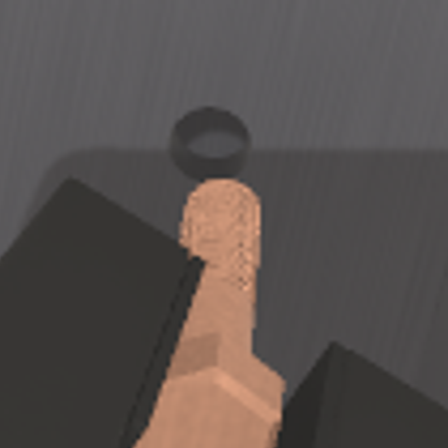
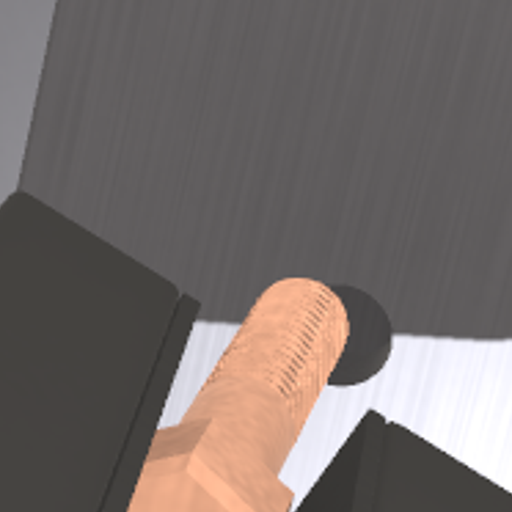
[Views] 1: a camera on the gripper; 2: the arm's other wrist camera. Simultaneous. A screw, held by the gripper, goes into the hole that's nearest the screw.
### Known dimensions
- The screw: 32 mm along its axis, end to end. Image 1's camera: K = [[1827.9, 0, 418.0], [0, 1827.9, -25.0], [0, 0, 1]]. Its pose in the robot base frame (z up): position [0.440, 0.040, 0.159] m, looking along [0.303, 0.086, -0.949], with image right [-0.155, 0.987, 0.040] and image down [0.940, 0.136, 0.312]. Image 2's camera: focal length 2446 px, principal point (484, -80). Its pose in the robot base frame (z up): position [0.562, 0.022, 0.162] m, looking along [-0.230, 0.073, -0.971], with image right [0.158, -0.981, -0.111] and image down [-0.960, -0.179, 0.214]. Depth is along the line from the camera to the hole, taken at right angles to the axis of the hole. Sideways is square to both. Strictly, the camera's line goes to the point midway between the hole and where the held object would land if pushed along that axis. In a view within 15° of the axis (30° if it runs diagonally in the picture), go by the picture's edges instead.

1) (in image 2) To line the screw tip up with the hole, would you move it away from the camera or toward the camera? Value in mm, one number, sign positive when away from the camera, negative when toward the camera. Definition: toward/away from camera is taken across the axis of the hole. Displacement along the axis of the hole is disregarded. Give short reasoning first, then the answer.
Image 2: leading end at (301, 323), hole at (339, 335)
Image 1: leading end at (222, 211), hole at (210, 145)
Let g be the gap along the axis, d the offset away from image 2's camera, and s the offset to the right in image 2
s ≈ -2.4 mm
In image 2 it looks 0.2 mm out along the axis: 0.41 g + 0.91 d + 0.02 s = 0.2
In image 1 it looks 4.9 mm out along the axis: 0.4 g - 0.89 d - 0.21 s = 4.9
Solving: g = 5.8 mm, d = -2.3 mm
So: 2.3

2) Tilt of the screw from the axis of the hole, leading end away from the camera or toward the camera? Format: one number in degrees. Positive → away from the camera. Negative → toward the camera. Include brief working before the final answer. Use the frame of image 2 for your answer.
If it were straight, the screw would be seen about 24° from end-on
It's seen about 23° from end-on
Its back end leans 24 - 23 = 1° toward the camera, so its leading end points away from the camera
So: 1

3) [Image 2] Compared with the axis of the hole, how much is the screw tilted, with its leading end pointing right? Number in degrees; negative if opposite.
1

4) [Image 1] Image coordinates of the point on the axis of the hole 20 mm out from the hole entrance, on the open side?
(190, 258)

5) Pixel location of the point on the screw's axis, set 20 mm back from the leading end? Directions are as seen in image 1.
(209, 344)

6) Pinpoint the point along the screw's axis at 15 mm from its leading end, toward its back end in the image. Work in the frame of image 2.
(244, 421)

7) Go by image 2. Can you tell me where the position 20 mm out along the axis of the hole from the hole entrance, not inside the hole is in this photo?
(276, 476)

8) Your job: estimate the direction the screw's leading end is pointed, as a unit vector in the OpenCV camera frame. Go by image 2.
[0.13, -0.19, 0.97]

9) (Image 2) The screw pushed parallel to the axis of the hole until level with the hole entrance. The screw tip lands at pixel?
(318, 287)

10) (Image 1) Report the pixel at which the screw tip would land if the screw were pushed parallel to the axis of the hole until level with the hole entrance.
(227, 180)

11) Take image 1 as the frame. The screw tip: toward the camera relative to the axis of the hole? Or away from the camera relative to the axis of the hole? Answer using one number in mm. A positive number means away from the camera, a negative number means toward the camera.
2.8

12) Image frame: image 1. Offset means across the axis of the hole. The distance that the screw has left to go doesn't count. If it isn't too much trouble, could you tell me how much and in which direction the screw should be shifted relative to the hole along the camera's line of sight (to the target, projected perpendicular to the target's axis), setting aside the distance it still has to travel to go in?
2.8 mm toward the camera
